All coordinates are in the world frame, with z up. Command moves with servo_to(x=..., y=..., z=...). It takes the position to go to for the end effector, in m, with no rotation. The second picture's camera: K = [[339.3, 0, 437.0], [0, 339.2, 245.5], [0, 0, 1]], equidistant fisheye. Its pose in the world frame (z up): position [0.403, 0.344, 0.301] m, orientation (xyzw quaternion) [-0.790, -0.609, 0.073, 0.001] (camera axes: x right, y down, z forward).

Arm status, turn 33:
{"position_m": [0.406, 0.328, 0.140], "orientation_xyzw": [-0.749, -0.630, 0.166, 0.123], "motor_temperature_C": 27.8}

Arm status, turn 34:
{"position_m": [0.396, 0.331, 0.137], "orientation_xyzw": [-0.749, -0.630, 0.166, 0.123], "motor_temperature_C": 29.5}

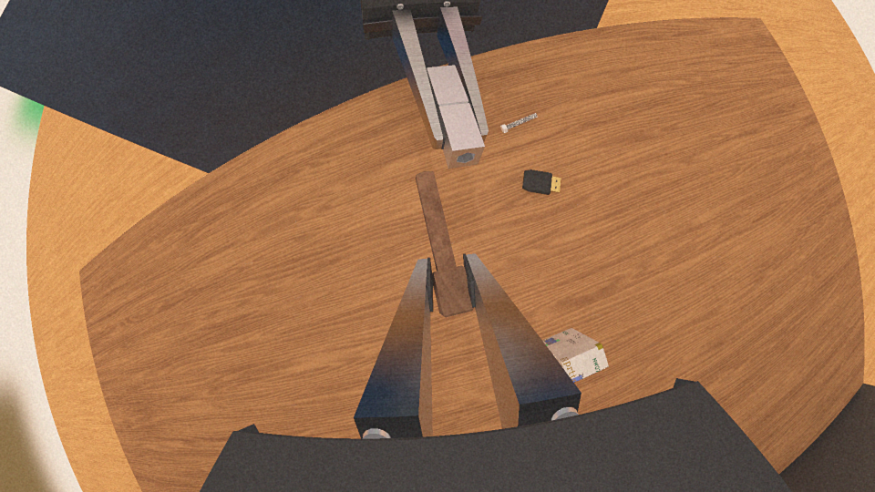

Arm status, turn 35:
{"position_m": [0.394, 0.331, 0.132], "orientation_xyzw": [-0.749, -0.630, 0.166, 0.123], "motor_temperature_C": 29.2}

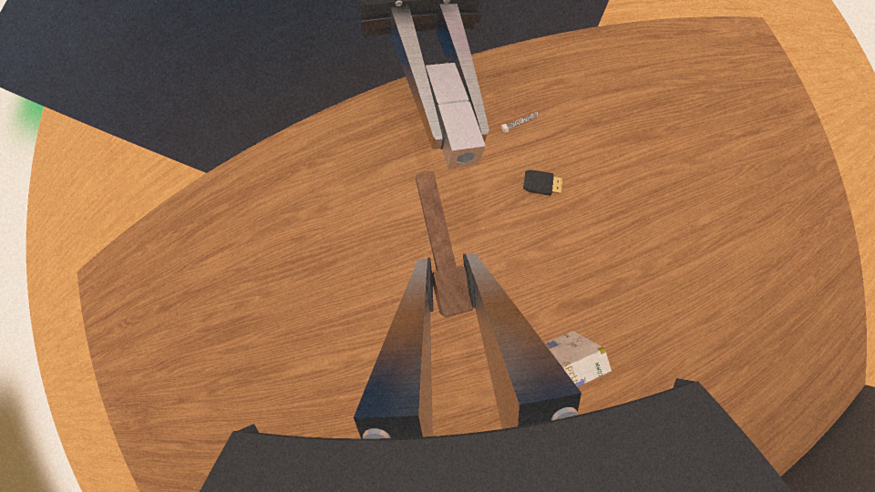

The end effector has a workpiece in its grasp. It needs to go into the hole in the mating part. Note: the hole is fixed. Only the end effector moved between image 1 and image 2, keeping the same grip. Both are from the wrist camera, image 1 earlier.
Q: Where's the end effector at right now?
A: [0.394, 0.331, 0.132]
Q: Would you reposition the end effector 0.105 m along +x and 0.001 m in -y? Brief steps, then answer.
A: Now at [0.394, 0.331, 0.132]
Move by [0.105, -0.001, 0.000]
x: 0.394 + 0.105 = 0.499
y: 0.331 - 0.001 = 0.330
z: 0.132 + 0.000 = 0.132
=> servo_to(x=0.499, y=0.330, z=0.132)
